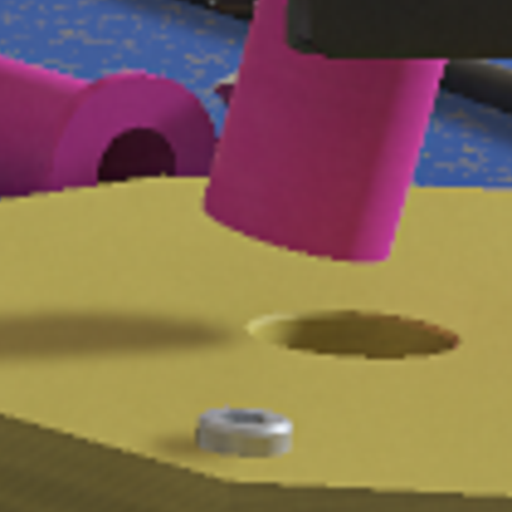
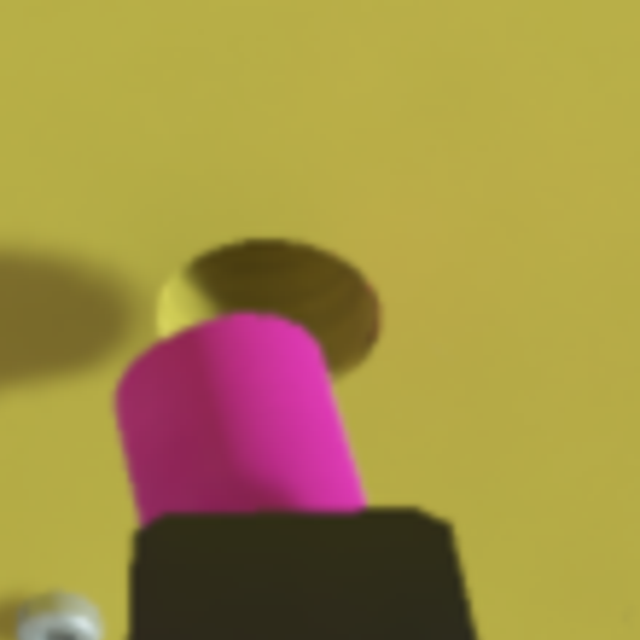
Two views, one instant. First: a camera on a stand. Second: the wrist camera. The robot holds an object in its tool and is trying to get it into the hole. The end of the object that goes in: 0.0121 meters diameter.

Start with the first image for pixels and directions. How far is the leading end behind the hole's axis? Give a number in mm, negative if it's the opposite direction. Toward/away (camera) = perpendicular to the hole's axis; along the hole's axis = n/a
1.6
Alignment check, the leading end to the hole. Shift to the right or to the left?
right
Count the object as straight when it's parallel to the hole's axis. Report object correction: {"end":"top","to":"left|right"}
{"end":"top","to":"left"}
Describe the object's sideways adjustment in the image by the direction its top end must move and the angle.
Left, 12°
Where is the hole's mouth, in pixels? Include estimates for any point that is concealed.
(352, 333)
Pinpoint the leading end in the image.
(294, 229)
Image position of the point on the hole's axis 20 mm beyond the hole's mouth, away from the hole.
(368, 24)
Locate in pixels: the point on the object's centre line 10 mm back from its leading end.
(336, 82)
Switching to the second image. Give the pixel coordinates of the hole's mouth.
(269, 318)
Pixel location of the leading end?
(217, 385)
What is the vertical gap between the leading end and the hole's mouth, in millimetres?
6.2
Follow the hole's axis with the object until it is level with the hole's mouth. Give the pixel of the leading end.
(211, 287)
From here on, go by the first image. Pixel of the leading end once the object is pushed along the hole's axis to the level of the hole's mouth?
(290, 323)
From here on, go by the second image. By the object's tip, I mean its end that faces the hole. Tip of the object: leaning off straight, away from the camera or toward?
Toward
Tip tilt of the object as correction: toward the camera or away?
As correction, the tip should be tilted 5° away from the camera.
